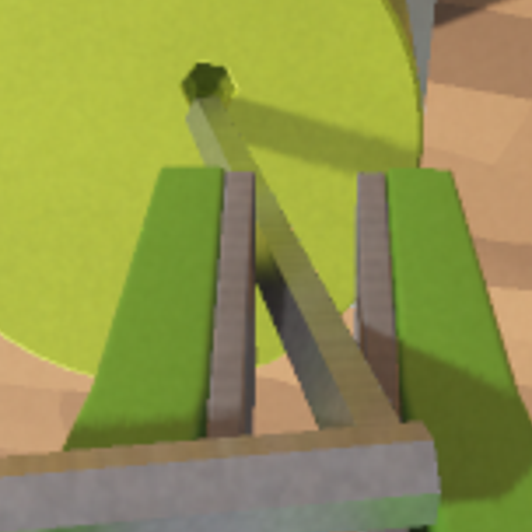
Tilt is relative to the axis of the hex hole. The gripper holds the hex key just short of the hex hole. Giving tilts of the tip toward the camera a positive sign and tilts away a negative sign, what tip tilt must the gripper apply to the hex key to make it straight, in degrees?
+13.5°
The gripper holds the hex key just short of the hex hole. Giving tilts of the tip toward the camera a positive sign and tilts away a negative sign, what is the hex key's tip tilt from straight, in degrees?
-13.5°
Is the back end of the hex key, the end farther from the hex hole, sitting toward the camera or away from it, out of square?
Toward the camera
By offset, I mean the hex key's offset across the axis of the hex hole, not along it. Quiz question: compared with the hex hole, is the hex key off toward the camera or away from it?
Away from it
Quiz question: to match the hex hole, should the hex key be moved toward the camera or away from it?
Toward it
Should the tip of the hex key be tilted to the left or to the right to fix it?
The tip should be tilted to the right.
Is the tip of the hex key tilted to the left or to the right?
The tip is tilted to the left.
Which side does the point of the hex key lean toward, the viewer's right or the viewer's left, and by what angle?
The viewer's left, 8.3°
